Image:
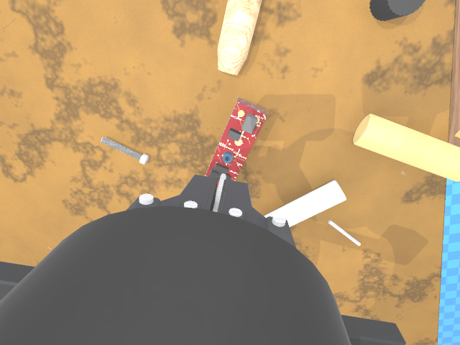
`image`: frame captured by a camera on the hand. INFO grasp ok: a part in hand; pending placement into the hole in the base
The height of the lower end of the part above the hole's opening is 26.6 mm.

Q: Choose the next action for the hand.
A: Roll the part 15° clockwise, as seen from its rear end. Then push it straight in.

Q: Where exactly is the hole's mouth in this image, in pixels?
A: (227, 158)

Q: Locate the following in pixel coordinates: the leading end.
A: (223, 175)

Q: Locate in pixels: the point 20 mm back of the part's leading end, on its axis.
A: (219, 192)

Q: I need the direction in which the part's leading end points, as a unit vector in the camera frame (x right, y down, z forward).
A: [0.04, -0.42, 0.91]

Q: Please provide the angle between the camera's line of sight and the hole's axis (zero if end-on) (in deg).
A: 22°

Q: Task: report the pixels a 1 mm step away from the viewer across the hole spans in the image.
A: 1.4

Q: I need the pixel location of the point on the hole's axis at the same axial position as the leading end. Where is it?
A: (223, 175)

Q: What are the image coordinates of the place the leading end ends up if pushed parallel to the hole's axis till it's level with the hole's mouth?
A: (227, 158)

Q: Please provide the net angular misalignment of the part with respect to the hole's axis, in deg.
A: 0°
